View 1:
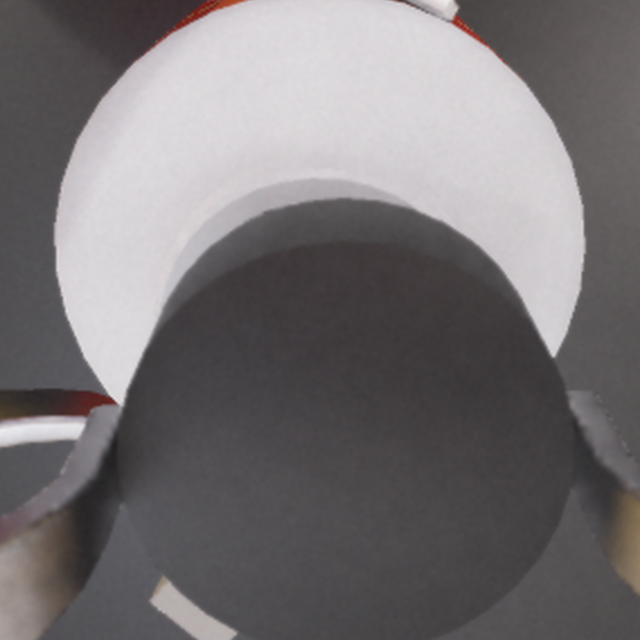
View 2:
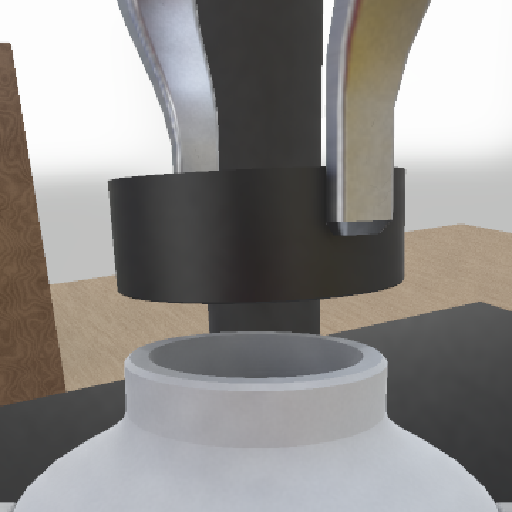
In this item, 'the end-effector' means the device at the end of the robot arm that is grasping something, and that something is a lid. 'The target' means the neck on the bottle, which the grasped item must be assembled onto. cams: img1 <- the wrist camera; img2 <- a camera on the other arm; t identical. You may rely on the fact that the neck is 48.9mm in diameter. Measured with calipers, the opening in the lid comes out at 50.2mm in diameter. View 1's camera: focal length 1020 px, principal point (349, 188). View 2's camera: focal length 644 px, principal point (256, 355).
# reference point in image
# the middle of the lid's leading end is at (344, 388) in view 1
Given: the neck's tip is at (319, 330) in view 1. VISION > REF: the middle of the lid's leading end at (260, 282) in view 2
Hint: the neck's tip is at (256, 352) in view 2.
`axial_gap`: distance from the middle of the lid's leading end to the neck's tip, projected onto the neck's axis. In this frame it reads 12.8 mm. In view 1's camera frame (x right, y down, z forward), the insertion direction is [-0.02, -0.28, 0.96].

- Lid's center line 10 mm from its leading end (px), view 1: (345, 422)
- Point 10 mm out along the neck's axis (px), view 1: (319, 360)
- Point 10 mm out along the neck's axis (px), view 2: (256, 299)
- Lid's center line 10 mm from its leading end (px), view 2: (258, 229)
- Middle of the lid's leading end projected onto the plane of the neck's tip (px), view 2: (260, 348)
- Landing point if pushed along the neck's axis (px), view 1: (343, 347)
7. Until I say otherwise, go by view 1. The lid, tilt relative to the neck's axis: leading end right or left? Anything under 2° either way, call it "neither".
neither
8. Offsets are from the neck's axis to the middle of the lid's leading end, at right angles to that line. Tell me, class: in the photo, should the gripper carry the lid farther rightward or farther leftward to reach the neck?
It should carry it farther leftward.
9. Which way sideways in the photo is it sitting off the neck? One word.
right
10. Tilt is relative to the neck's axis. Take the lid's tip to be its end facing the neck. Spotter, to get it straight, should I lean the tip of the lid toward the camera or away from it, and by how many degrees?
Toward the camera, 2.6°
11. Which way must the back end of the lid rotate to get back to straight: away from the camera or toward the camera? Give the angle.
Away from the camera, 2.6°
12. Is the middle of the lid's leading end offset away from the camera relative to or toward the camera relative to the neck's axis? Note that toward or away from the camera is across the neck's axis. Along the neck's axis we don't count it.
Away
